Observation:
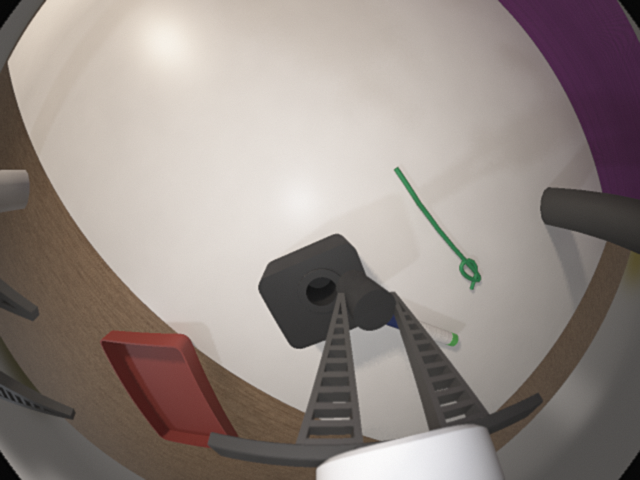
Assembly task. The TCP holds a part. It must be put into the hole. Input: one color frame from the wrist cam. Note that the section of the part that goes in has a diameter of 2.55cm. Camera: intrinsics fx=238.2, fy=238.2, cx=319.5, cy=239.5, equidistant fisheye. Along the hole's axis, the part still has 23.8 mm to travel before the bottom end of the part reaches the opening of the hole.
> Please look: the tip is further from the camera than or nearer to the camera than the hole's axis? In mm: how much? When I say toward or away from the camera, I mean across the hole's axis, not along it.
6.8 mm nearer

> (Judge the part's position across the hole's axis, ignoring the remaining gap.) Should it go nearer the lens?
No

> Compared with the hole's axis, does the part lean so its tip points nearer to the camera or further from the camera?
Nearer

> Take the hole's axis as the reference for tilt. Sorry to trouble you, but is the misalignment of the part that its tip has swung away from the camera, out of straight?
No

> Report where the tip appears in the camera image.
(352, 285)

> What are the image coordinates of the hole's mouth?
(321, 292)

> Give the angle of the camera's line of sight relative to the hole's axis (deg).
24

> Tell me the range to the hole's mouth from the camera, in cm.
19.6 cm

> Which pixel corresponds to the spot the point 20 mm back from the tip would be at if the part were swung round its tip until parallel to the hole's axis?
(358, 297)

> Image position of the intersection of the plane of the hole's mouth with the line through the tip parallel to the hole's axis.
(346, 274)

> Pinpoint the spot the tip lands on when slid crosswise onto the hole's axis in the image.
(324, 304)
